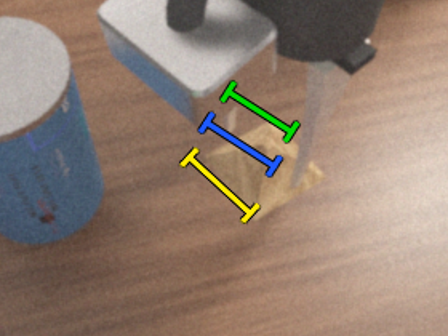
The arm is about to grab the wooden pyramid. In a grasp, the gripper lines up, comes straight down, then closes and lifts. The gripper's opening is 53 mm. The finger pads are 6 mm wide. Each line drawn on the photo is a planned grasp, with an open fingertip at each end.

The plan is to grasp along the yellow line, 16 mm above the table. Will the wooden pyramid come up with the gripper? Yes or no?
No
